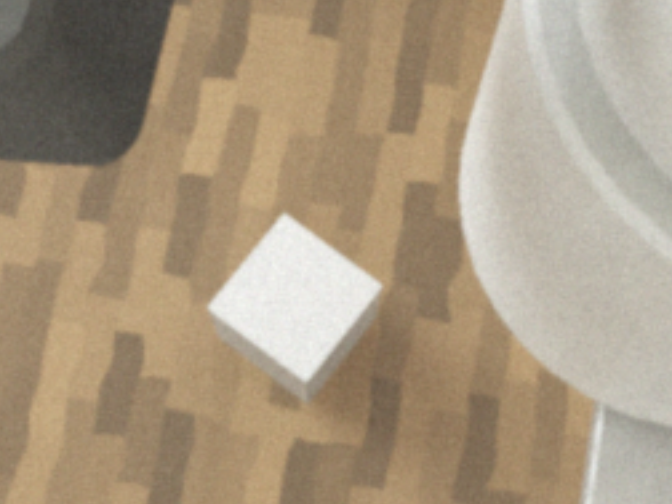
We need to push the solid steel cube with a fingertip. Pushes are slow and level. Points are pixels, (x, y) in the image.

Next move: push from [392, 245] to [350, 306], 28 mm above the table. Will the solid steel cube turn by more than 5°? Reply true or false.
true
